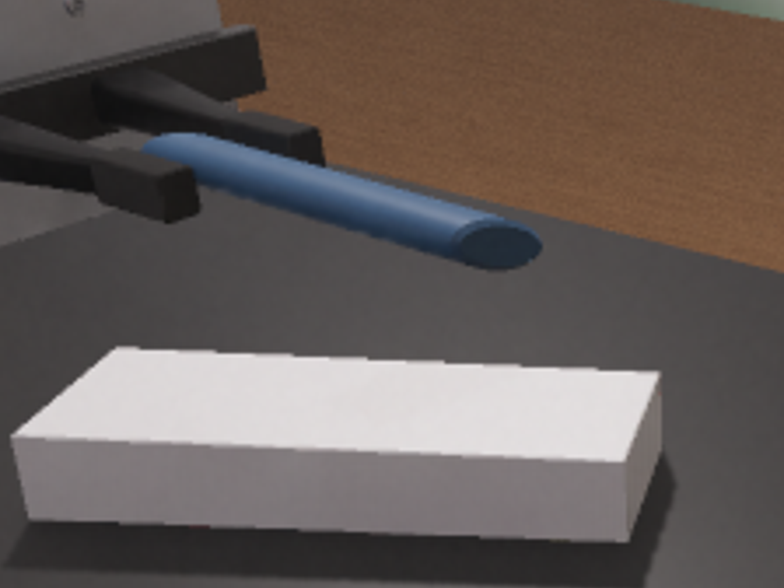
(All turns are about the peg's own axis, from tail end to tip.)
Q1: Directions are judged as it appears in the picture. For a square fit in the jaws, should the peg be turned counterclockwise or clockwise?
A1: Counterclockwise
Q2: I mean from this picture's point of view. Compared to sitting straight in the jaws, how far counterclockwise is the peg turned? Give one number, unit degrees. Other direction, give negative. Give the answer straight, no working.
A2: -20
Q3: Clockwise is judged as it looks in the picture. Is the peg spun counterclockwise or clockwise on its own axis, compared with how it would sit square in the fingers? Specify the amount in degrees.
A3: Clockwise, 20°
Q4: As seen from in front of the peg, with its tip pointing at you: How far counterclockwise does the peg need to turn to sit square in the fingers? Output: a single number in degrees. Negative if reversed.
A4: 20
